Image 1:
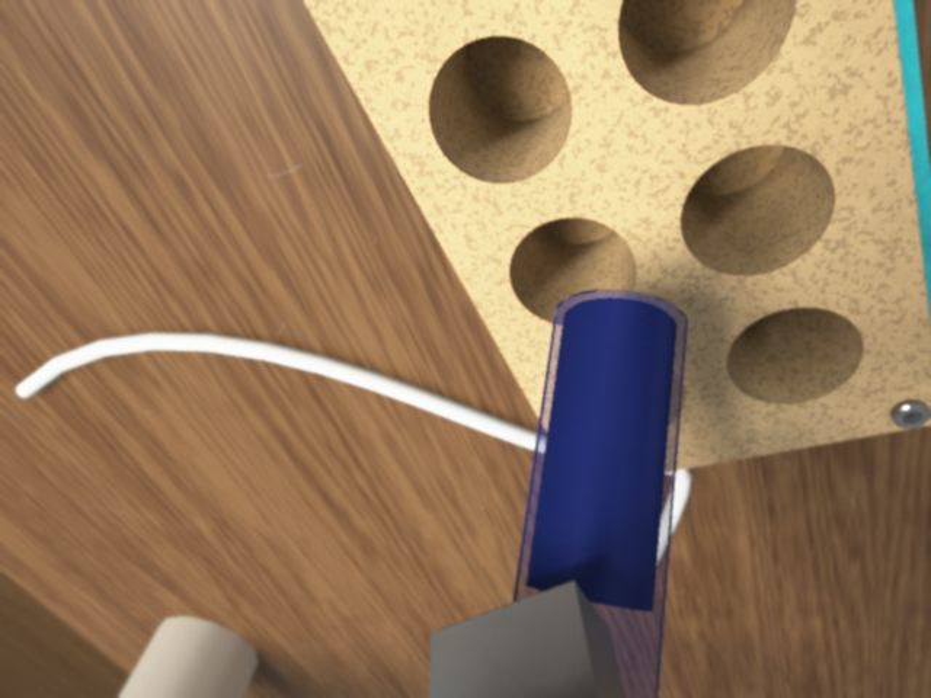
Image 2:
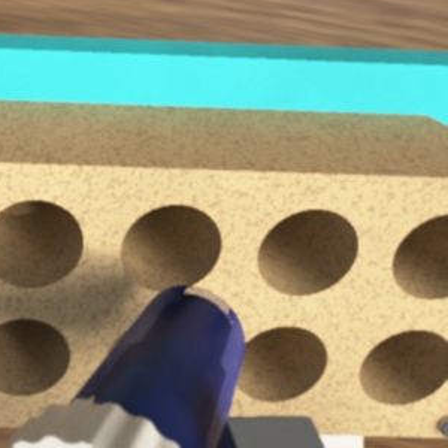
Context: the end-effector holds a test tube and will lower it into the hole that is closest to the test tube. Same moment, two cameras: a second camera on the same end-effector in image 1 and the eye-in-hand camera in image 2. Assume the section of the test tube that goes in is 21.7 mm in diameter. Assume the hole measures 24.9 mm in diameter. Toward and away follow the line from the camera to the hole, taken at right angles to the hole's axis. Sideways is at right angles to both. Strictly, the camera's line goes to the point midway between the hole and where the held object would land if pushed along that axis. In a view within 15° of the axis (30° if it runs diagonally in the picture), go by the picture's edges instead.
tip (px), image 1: (620, 313)
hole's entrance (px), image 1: (571, 275)
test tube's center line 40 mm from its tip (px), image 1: (592, 560)
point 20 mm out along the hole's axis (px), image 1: (566, 334)
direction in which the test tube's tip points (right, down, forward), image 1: [0.18, -0.94, 0.28]
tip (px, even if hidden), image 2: (192, 333)
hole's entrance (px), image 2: (171, 249)
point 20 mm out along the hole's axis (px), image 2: (200, 301)
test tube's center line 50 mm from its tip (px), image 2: (142, 434)
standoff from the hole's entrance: 19 mm
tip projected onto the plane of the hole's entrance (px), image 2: (166, 282)
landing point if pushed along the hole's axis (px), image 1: (618, 258)
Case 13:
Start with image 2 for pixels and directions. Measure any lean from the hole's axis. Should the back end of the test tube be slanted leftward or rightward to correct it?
It should be slanted rightward.
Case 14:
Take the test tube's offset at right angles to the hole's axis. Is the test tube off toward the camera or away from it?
away
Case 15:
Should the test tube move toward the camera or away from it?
toward
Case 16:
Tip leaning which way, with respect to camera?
Away from the camera.
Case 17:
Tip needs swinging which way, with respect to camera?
Toward the camera.
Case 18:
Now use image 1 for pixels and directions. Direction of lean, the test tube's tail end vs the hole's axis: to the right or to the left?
left
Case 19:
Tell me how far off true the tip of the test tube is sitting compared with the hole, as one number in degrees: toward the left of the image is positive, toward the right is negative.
-5°
